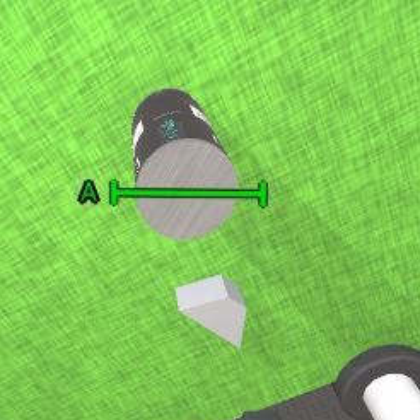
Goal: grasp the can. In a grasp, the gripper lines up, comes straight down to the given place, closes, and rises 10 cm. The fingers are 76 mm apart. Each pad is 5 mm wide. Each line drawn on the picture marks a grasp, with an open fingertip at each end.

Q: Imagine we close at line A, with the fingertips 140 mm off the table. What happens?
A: The fingers miss it, and close on air.
